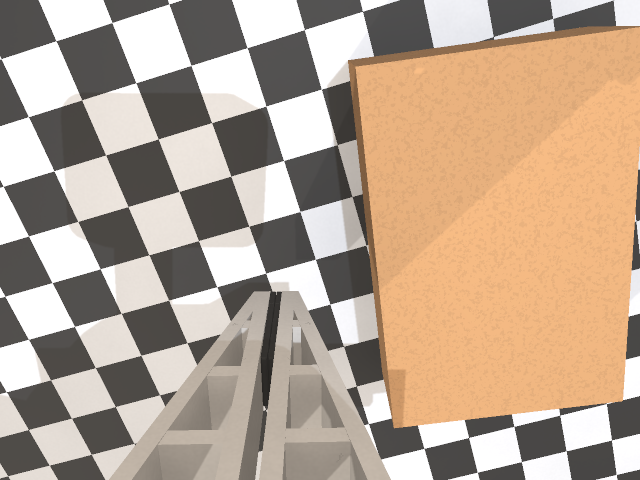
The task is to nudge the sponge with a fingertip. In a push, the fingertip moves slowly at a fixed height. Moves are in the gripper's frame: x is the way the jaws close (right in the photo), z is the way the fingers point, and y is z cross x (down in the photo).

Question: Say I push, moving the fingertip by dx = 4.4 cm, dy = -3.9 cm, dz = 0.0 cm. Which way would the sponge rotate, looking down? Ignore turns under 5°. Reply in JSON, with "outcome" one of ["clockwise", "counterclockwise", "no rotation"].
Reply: {"outcome": "clockwise"}

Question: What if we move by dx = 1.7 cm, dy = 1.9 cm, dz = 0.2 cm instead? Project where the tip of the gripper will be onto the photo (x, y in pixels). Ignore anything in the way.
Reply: (339, 366)

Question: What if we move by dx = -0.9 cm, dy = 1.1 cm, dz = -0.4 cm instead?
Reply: (242, 355)
